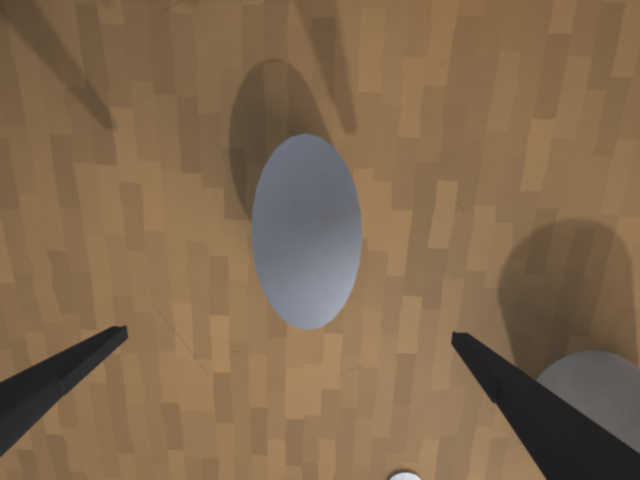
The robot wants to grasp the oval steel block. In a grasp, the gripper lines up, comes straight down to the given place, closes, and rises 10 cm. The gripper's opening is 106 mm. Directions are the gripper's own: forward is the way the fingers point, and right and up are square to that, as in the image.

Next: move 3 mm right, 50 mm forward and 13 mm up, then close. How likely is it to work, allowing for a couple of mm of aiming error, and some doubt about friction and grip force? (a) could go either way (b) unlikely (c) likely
c
